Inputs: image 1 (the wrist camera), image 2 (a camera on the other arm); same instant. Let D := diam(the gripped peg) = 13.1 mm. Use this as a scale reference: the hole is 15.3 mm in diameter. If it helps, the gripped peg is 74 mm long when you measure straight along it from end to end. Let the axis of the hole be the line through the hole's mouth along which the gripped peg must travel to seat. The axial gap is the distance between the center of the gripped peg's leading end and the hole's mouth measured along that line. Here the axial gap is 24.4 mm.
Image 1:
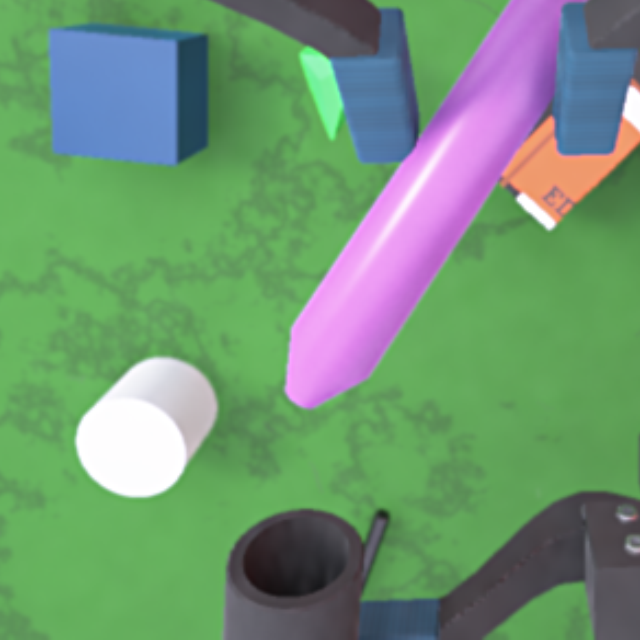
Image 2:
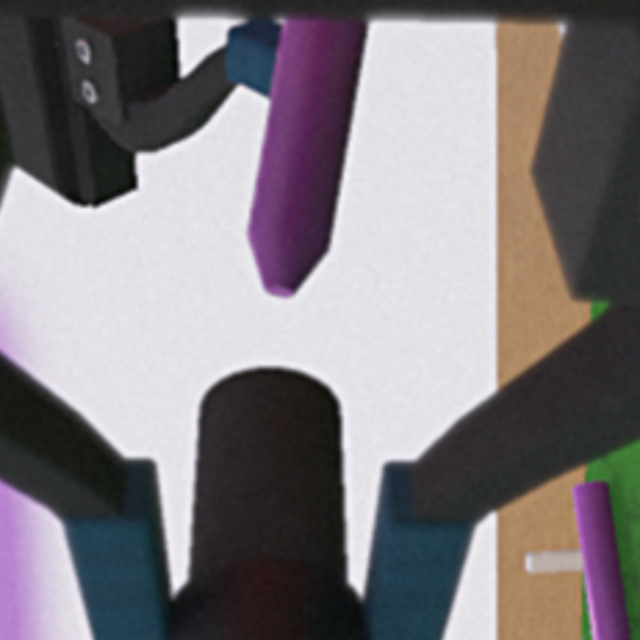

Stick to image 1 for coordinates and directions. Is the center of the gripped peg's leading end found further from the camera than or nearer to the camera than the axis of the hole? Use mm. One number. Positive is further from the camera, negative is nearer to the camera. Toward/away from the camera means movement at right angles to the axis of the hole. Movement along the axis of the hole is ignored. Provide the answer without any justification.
+1.3
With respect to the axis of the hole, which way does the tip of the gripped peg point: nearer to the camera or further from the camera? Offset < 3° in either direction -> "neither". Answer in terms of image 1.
Nearer
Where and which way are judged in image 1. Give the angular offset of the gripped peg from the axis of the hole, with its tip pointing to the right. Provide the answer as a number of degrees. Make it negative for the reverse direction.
-30
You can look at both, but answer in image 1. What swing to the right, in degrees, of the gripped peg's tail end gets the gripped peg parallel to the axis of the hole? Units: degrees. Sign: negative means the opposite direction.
-30
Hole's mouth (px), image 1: (297, 554)
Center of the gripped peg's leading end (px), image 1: (301, 396)
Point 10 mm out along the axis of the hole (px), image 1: (301, 493)
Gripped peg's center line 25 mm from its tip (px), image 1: (398, 250)
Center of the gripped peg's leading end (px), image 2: (279, 292)
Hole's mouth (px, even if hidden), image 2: (270, 413)
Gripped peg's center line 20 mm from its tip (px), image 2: (301, 164)
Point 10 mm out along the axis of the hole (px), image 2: (270, 358)
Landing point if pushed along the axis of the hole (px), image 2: (278, 419)
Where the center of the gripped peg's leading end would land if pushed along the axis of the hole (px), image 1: (291, 548)
